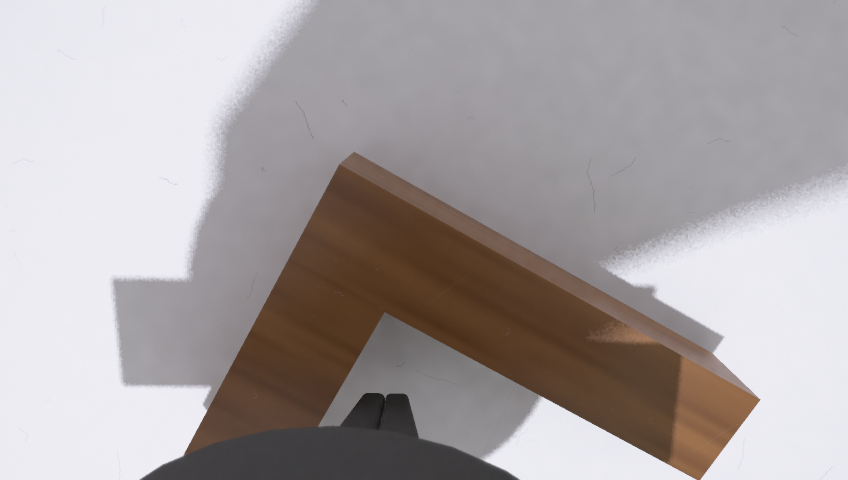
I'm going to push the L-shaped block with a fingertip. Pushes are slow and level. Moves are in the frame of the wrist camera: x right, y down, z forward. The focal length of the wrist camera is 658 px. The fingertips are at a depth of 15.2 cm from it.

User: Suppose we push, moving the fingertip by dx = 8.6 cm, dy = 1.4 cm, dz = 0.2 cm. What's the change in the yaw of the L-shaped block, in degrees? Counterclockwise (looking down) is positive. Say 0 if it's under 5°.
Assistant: 0

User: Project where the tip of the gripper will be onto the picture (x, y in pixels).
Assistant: [754, 460]

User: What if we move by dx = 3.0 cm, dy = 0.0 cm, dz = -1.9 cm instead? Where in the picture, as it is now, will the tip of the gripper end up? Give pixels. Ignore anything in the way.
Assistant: [527, 426]

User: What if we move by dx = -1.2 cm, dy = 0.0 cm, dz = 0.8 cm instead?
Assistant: [338, 395]
